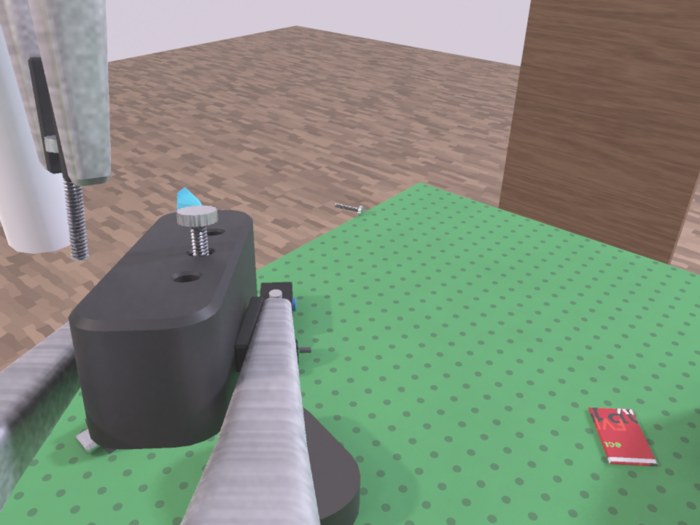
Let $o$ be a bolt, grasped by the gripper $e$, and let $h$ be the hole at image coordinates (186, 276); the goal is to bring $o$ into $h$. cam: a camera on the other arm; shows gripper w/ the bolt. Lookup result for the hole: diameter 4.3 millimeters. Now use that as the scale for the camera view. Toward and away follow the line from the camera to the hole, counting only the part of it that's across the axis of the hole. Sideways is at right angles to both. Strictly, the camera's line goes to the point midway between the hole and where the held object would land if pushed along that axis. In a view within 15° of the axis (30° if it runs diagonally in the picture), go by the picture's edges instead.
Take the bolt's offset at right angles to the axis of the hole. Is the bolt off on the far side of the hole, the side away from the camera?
Yes

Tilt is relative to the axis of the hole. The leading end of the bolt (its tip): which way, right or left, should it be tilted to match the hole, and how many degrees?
Right, 3°

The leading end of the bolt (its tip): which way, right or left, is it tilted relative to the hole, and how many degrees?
Left, 3°

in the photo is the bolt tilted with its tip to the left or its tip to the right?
left

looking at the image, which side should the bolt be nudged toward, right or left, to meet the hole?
right
